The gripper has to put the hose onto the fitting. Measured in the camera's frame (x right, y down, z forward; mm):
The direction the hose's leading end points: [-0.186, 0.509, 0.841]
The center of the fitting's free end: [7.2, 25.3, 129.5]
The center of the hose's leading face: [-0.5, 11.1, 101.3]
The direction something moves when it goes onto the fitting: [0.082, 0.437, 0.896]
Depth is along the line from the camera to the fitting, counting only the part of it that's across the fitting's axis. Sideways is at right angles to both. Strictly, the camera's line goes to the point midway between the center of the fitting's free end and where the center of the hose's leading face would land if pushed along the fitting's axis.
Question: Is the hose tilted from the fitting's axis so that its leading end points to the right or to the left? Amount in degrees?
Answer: Left, 16 degrees

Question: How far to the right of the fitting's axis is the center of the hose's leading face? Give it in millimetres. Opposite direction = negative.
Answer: -5.0

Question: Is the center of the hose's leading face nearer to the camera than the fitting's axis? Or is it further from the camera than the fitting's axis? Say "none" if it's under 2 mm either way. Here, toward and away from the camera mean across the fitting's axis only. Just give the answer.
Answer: none

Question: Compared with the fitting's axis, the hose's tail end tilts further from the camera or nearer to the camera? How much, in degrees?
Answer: Further, 3 degrees
